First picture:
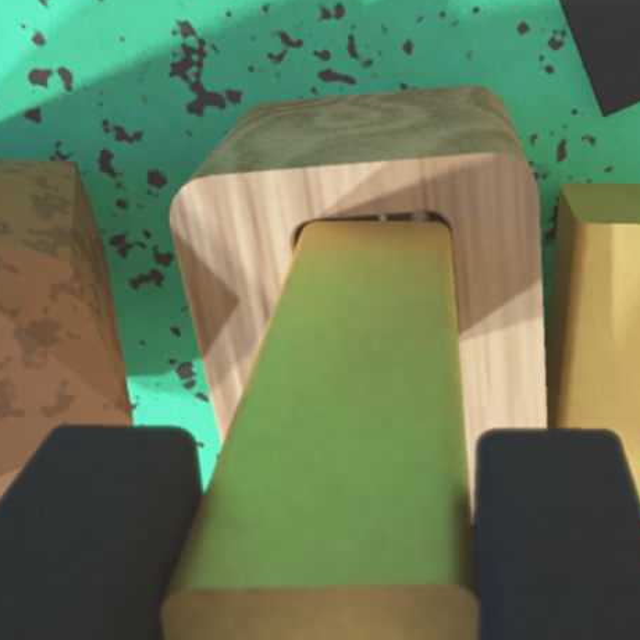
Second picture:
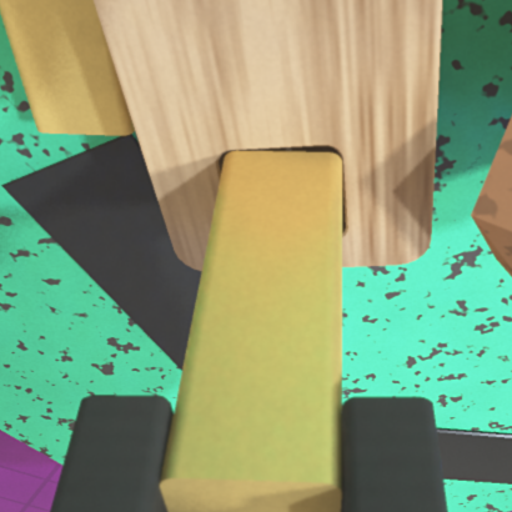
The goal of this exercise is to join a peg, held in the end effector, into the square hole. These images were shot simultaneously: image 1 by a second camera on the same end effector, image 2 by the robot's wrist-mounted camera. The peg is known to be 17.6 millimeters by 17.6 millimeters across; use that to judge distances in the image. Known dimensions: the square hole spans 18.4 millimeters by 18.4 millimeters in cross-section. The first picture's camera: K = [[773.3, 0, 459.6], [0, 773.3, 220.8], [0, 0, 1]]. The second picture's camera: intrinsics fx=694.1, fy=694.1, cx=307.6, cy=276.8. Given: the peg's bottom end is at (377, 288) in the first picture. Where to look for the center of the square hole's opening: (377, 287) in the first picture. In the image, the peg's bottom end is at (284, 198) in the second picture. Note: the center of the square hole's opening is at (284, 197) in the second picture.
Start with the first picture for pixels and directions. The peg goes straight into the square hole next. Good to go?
No. Turn the peg 5 degrees anticlockwise, as seen from its tail end. Then guide it straight in.
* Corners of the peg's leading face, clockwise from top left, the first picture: (300, 221), (451, 221), (449, 350), (308, 351)
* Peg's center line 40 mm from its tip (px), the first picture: (346, 540)
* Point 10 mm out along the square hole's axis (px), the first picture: (372, 329)
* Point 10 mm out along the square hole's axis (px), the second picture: (280, 241)
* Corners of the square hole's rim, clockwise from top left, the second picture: (215, 152), (339, 145), (346, 238), (236, 243)
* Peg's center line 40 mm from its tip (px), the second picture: (263, 420)
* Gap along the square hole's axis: 0 mm
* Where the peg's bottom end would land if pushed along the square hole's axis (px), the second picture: (284, 197)
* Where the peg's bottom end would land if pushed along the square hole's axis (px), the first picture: (377, 287)
